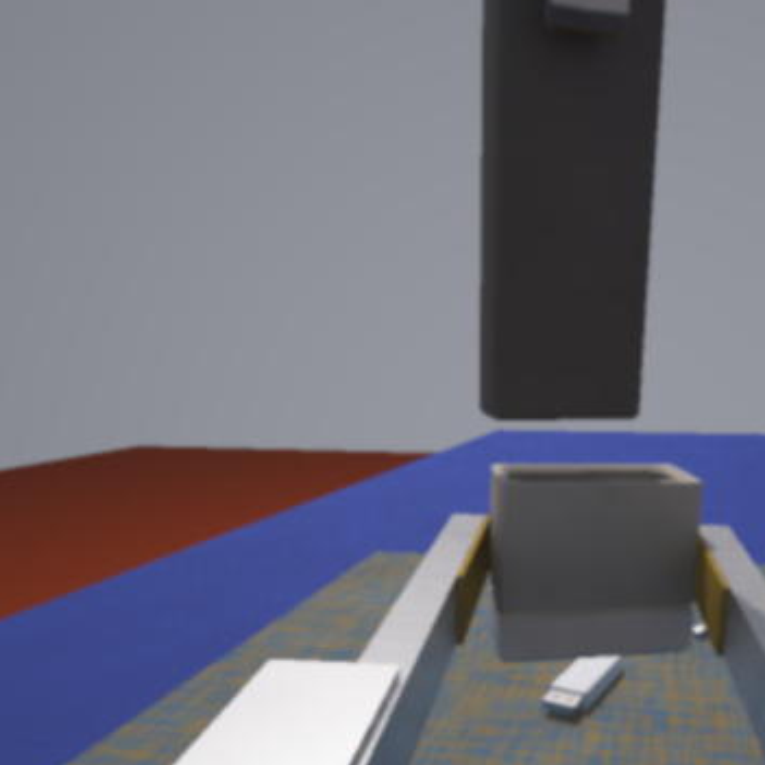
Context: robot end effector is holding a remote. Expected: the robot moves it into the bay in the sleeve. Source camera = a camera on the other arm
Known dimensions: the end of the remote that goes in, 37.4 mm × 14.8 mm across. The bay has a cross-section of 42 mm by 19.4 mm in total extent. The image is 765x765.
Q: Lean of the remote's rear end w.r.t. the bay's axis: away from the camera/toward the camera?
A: toward

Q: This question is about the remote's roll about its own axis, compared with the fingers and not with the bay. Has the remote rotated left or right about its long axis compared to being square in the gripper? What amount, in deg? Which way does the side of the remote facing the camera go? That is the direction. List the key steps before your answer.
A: Across its tip, its midline runs from [490, 417] to [624, 415]
Square in the fingers, that would run from [487, 415] to [629, 417]
So it's rolled about 12° right
Answer: right, 12°

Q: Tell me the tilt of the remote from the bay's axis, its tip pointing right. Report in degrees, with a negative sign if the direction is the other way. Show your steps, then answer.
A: Tip at [560, 416]
50 mm back along its center line: [568, 195]
If it were straight, that would be at [566, 196]
The difference has a component of 2.1 px right
At about 4.42 px/mm, that's 2.1 / 4.42 = 0.5 mm
Its rear end leans asin(0.5 / 50) = 1° that way, so its tip points left
Answer: -1

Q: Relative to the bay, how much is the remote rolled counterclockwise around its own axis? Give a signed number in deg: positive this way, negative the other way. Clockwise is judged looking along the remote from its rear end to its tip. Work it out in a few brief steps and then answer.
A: Across its tip, its midline runs from [490, 417] to [624, 415]
Matched to the bay, that would run from [487, 415] to [629, 417]
So it's rolled about 12° counterclockwise
Answer: 12

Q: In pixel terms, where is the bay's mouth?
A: [593, 472]

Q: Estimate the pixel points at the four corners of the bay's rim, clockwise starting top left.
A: [504, 465], [662, 465], [687, 479], [512, 480]

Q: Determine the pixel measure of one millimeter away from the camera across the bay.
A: 0.7

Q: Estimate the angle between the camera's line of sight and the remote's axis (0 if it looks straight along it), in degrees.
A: 83°

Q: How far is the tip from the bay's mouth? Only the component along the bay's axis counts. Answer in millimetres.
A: 13.4 mm

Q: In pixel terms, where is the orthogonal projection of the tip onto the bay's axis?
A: [595, 417]
